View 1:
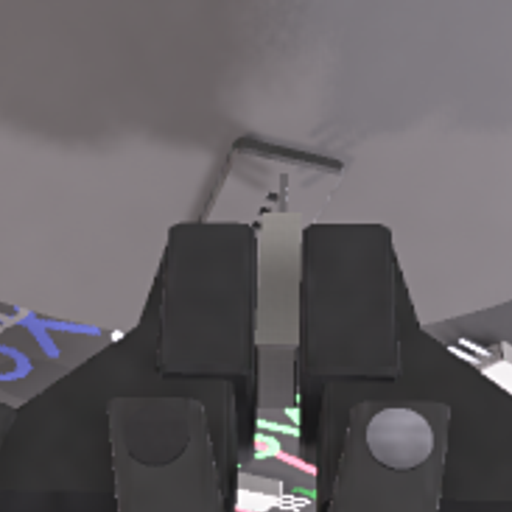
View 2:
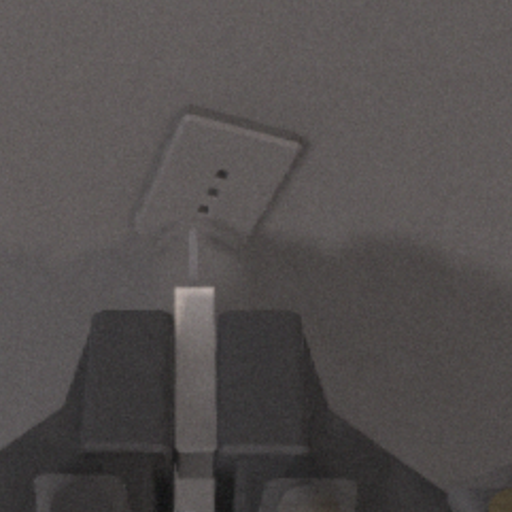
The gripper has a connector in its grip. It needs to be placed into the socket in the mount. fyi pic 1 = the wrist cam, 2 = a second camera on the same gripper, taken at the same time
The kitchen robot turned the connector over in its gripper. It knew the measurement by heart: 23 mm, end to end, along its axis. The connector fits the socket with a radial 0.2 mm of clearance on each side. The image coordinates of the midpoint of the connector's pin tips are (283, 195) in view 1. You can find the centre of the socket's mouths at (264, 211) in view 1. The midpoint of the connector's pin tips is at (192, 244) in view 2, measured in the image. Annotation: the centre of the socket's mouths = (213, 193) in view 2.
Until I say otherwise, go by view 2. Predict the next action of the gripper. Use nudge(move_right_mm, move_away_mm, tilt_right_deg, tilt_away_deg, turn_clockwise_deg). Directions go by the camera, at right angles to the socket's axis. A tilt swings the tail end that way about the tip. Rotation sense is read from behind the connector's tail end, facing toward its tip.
nudge(2.0, -5.1, -2, -9, 19)

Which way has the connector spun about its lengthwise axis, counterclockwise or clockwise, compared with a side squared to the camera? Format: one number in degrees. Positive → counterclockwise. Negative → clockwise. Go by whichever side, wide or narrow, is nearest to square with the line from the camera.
-1

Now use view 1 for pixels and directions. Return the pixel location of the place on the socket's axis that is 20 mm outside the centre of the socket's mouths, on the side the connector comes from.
(262, 378)

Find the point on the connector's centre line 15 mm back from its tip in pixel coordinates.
(279, 306)

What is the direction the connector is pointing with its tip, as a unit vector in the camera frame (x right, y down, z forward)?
[0.07, -0.72, 0.69]

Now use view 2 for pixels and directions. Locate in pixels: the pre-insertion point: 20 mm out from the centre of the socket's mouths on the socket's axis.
(212, 367)

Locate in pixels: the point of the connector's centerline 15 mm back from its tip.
(194, 382)

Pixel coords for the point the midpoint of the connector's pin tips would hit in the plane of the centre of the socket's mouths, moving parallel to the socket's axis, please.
(193, 229)

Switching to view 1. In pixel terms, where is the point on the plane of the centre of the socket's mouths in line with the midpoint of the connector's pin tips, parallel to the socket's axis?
(283, 179)

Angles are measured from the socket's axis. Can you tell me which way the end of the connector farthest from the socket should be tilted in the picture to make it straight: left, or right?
Right

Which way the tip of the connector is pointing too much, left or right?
It points too much to the right.

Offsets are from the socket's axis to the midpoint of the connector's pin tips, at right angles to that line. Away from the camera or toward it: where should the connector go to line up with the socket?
Away from it
